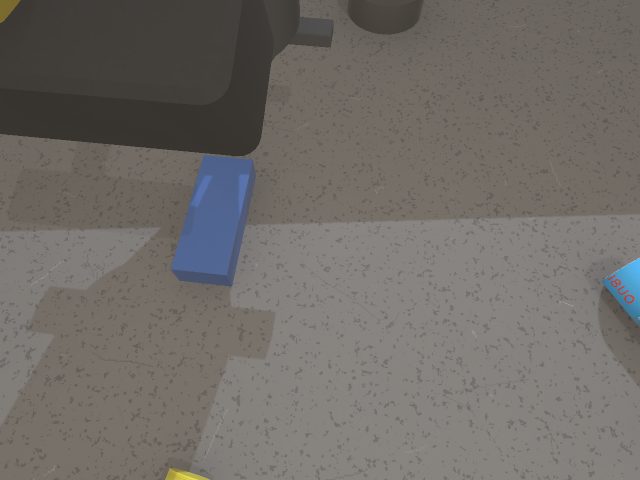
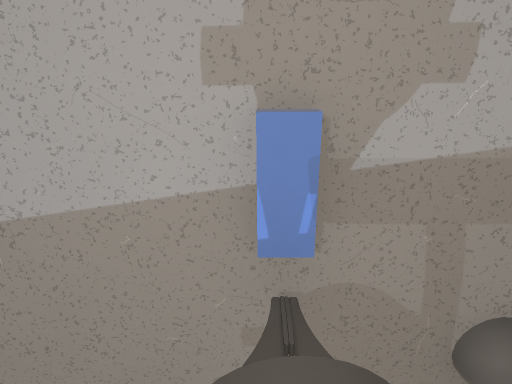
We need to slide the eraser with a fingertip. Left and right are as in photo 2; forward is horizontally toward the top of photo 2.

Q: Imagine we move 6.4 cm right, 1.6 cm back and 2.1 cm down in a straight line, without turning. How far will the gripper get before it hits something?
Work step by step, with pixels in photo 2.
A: Path of the gripper's tip: [284, 302] to [397, 302]
Height above the table: 0.7 cm to -1.4 cm
After 2.5 cm, a finger hits the table at [330, 296].
Answer: About 2.5 cm
